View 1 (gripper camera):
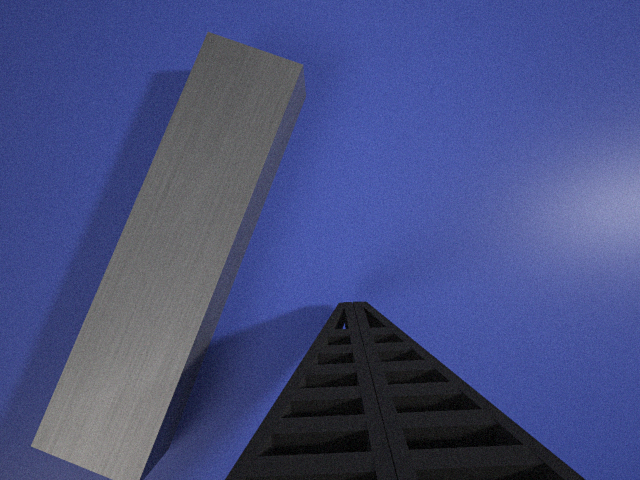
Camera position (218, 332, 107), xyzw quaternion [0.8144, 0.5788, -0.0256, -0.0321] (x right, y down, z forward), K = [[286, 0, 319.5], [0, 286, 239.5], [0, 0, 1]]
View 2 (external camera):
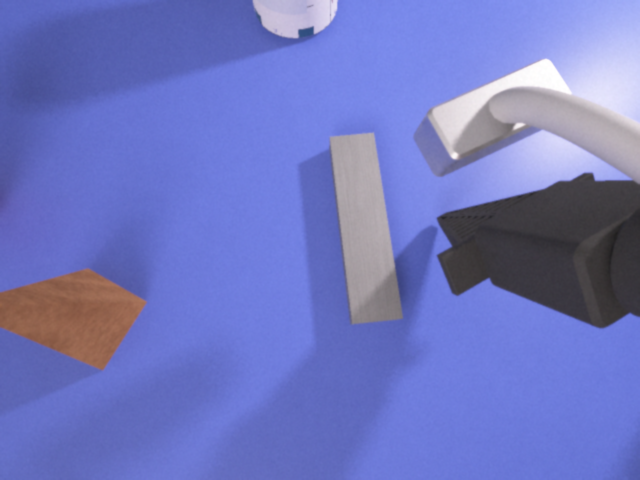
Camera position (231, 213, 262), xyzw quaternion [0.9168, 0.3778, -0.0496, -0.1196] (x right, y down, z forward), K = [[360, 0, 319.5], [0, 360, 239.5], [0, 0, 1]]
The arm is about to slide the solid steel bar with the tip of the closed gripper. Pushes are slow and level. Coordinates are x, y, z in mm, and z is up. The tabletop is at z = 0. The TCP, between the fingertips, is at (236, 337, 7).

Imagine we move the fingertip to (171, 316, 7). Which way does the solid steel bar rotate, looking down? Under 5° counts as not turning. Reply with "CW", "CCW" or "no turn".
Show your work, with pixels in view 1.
The push goes from (352, 308) to (235, 153).
In view 1, it goes mostly up.
The center of mass is at (187, 247).
The push's line passes right of the center of mass.
Pushing up, right of the center of mass, turns it counterclockwise.
Answer: CCW
